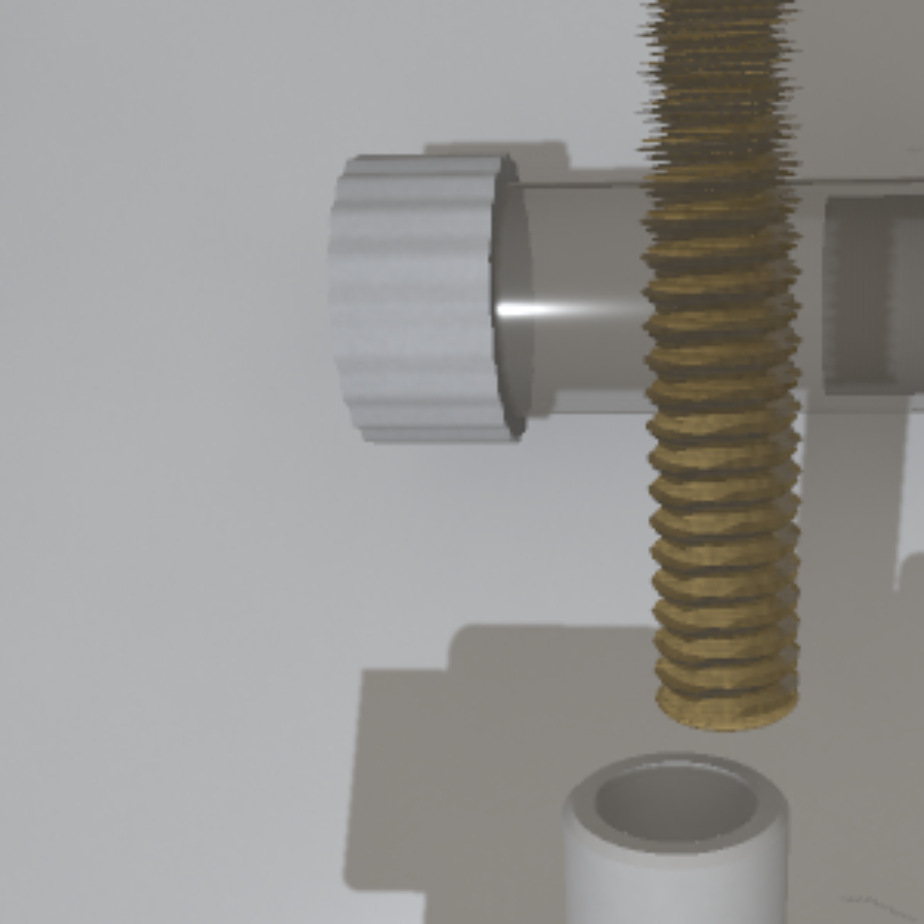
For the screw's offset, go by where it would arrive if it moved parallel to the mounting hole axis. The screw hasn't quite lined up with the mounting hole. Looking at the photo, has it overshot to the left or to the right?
It has overshot to the right.

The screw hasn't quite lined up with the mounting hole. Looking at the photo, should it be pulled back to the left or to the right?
It should be pulled back to the left.

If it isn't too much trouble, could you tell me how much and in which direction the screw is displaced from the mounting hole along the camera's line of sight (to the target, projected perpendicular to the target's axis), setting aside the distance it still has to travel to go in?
3.4 mm away from the camera

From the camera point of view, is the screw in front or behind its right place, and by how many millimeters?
Behind, 3.4 mm
